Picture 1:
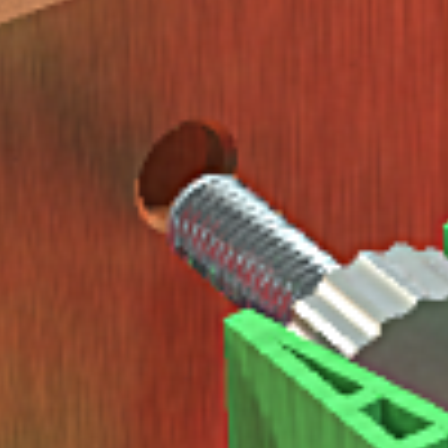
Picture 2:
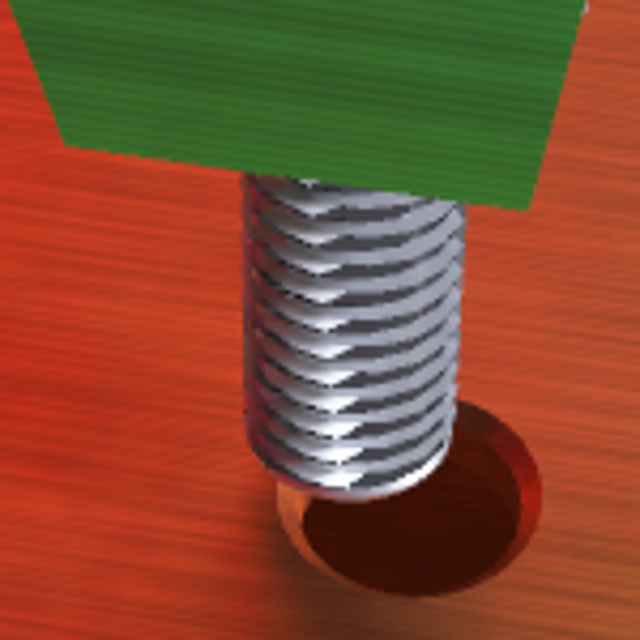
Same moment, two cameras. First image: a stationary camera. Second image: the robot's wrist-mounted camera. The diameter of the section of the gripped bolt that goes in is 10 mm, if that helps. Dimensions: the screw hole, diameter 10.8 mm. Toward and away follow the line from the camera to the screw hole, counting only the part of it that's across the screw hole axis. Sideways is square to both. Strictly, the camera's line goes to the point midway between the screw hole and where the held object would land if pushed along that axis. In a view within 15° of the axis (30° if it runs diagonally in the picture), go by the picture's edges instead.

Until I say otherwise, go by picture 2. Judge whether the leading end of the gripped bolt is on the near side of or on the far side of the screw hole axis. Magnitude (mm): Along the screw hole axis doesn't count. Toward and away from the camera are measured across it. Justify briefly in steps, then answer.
Picture 2: tip at [349, 431], screw hole at [409, 491]
Picture 1: tip at [206, 215], screw hole at [187, 175]
Let g be the gap along the axis, d the offset away from picture 2's camera, and s the offset to the right in picture 2
s ≈ -2.9 mm
In picture 2 it looks 2.8 mm out along the axis: 0.62 g + 0.78 d + 0.01 s = 2.8
In picture 1 it looks 3.8 mm out along the axis: 0.7 g - 0.39 d - 0.59 s = 3.8
Solving: g = 3.5 mm, d = 0.9 mm
Answer: 0.9 mm to the far side

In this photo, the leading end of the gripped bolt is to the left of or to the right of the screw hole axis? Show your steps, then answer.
Tip at [349, 431], screw hole at [409, 491]
Gap along the axis ≈ 3.5 mm
Pushed straight in, it lands at [349, 477]
Its miss has a component of 61.2 px left
Scale that way ≈ 21.0 px/mm
Offset = 61.2 / 21.0 = 2.9 mm
Answer: Left

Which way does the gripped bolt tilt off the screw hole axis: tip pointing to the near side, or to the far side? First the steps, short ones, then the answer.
If it were straight, the gripped bolt would be seen about 40° from end-on
It's seen about 45° from end-on
Its back end leans 45 - 40 = 5° to the far side, so its tip points to the near side
Answer: Near side

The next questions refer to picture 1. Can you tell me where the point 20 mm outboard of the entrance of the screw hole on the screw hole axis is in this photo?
[306, 256]

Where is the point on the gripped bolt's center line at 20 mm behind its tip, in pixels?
[310, 304]

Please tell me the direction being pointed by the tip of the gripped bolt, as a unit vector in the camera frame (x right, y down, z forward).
[-0.52, -0.44, 0.73]

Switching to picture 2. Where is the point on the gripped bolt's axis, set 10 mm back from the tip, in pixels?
[352, 271]

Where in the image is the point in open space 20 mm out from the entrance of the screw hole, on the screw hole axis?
[418, 197]

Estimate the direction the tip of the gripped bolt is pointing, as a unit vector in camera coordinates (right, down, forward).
[-0.04, 0.71, 0.71]

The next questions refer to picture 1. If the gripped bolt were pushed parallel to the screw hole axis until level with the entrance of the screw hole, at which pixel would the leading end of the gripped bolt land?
[186, 201]

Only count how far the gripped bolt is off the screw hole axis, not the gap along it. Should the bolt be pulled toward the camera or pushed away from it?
pulled

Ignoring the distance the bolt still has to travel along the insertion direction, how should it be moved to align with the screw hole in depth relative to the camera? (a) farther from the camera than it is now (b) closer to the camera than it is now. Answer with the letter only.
b
